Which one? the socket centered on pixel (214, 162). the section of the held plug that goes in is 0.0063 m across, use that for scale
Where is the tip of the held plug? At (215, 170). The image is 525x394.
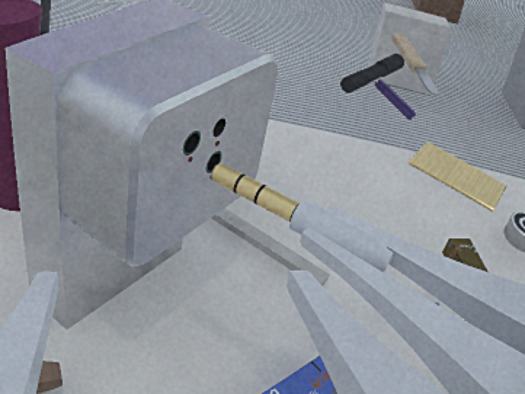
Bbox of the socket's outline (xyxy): [207, 153, 220, 170]
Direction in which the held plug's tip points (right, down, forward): [-0.74, -0.45, 0.50]
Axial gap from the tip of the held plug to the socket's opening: 12.7 mm
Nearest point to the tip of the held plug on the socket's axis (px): (242, 178)
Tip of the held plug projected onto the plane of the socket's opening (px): (184, 153)
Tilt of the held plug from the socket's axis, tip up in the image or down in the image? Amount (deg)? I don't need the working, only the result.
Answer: 2.8° down
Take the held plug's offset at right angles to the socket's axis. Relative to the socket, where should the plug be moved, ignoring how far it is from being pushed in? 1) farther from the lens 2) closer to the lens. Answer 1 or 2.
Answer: 1
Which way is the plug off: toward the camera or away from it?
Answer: Toward the camera, 21.0 mm.
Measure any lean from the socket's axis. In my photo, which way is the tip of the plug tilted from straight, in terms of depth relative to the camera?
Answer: Toward the camera
